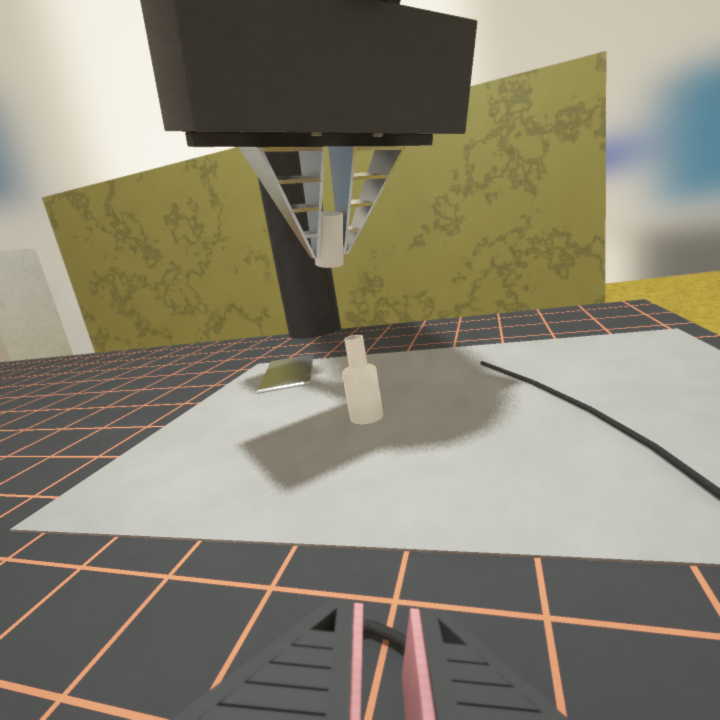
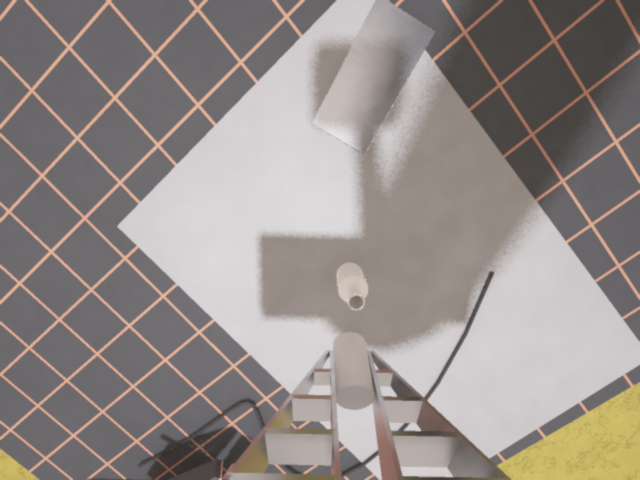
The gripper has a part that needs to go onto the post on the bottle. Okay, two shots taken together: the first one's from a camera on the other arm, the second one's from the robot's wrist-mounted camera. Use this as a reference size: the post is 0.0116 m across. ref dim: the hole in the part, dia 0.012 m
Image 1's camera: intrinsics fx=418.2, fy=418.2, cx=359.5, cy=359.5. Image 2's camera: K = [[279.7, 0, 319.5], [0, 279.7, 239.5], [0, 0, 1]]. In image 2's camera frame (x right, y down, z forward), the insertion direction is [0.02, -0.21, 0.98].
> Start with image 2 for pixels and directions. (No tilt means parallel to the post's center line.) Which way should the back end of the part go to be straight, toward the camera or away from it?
Toward the camera, by 15.0°.

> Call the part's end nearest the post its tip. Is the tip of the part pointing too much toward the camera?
Yes

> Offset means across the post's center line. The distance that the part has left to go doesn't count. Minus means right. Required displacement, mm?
-8.5 mm

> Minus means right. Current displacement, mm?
8.5 mm
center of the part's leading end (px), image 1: (329, 263)
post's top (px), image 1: (353, 337)
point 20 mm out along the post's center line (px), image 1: (348, 305)
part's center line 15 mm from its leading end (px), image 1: (328, 237)
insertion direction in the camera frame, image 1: [0.16, 0.95, 0.27]
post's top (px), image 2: (356, 302)
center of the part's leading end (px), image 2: (349, 343)
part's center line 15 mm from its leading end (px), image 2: (351, 370)
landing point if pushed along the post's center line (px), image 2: (343, 303)
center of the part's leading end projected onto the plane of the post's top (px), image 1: (342, 340)
